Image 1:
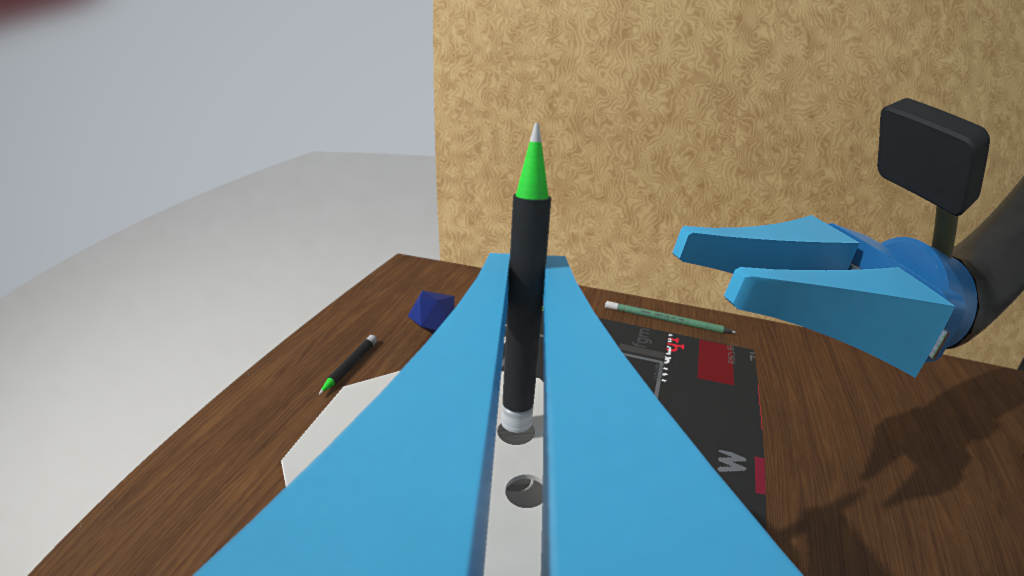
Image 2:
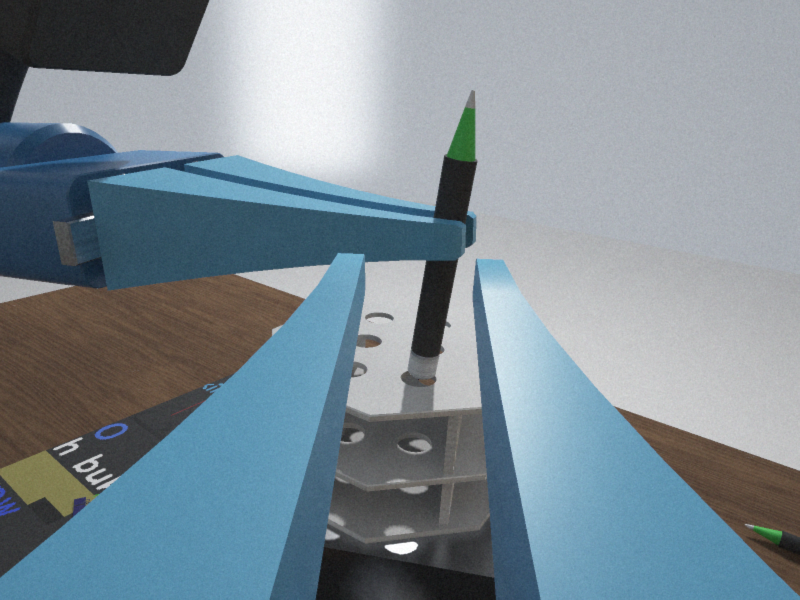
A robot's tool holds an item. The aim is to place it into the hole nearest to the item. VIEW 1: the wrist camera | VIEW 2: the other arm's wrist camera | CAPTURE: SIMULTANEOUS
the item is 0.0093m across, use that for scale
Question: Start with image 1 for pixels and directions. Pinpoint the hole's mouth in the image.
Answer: (516, 431)

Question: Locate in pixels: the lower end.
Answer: (516, 425)

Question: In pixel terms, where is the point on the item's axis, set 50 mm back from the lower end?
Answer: (527, 270)

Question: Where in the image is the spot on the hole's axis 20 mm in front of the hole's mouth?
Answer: (517, 382)

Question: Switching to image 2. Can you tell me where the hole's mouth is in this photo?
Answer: (418, 378)

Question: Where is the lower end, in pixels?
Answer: (421, 373)

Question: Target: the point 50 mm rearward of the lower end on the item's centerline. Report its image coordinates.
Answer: (448, 224)

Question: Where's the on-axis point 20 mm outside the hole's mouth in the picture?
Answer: (422, 320)

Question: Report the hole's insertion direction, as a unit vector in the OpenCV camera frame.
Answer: [-0.05, 0.93, 0.35]

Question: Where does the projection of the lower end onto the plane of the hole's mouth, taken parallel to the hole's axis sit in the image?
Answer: (420, 378)

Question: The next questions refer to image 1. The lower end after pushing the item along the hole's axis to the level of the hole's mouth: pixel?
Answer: (516, 429)

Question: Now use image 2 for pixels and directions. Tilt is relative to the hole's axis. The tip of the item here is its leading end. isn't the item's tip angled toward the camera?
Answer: no

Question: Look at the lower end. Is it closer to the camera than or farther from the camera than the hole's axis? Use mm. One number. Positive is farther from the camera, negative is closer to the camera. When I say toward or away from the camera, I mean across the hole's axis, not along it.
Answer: 0

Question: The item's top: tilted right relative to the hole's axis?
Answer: Yes

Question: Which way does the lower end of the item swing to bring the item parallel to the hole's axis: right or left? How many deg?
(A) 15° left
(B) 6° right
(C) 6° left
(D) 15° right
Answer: B

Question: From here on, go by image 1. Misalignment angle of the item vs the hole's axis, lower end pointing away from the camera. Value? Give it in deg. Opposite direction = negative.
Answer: -6

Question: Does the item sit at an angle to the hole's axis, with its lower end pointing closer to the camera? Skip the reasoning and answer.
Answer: Yes
